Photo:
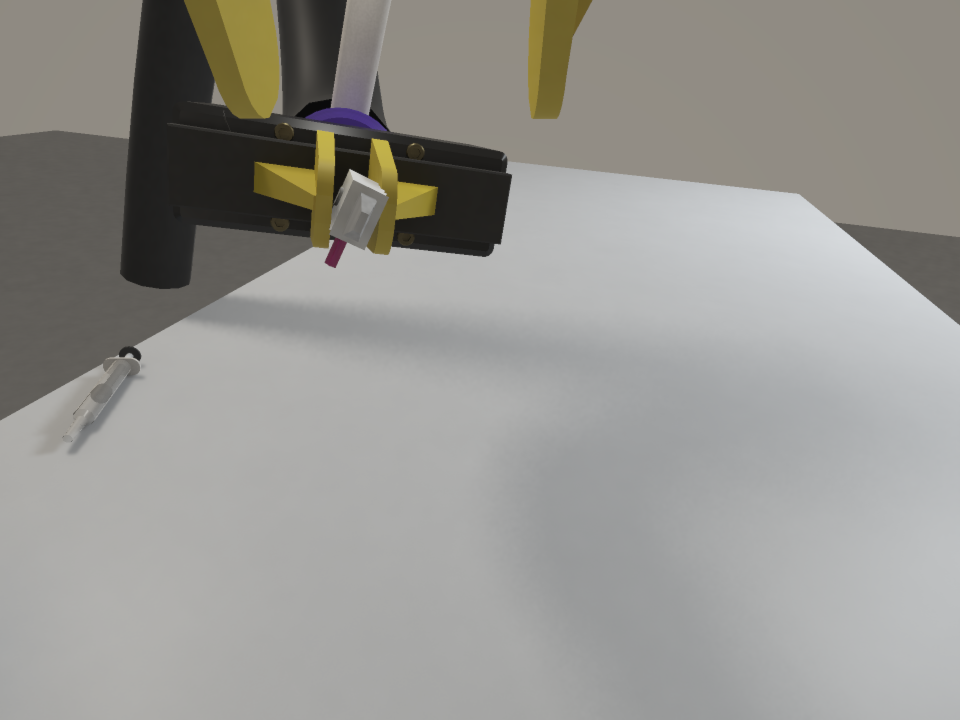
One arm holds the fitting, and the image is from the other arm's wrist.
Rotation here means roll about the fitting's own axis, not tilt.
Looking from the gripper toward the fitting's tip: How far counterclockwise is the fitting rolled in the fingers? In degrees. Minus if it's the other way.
19
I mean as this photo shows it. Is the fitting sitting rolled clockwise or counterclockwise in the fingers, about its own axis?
Clockwise
